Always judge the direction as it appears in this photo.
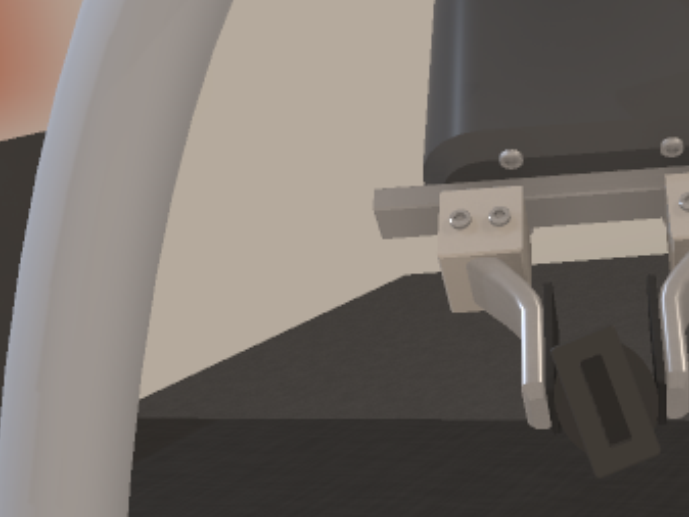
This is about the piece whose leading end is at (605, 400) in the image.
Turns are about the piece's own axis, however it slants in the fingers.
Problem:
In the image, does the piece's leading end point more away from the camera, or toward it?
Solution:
Toward

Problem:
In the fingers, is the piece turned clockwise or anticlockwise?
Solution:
Anticlockwise
